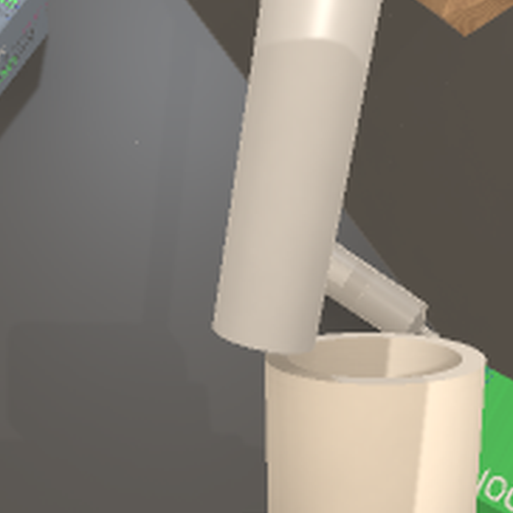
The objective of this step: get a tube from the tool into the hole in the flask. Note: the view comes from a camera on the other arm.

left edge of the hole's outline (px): (288, 356)
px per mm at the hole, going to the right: 14.6
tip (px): (264, 336)

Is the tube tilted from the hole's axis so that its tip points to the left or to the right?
left

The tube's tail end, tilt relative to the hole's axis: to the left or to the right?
right
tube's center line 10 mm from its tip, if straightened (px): (260, 171)

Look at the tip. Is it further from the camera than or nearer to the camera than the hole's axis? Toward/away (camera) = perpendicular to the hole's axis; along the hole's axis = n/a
nearer
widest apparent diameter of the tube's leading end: 104 px
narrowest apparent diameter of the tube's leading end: 27 px
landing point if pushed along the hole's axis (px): (264, 364)
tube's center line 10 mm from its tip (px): (291, 176)
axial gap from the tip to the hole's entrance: 1.8 mm
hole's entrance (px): (375, 356)
